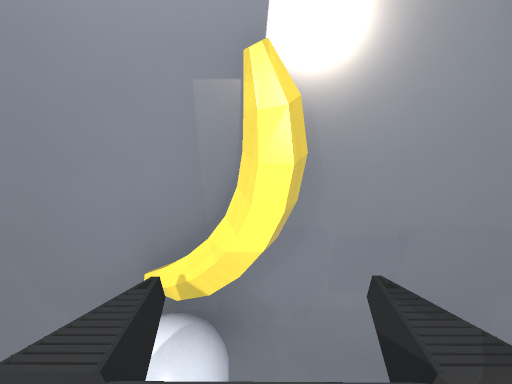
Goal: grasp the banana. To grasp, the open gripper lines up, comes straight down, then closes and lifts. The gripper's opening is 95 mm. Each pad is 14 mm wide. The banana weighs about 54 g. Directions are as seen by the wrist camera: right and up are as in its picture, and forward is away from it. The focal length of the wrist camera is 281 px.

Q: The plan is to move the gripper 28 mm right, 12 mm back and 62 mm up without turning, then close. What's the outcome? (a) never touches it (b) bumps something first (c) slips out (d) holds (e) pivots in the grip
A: d
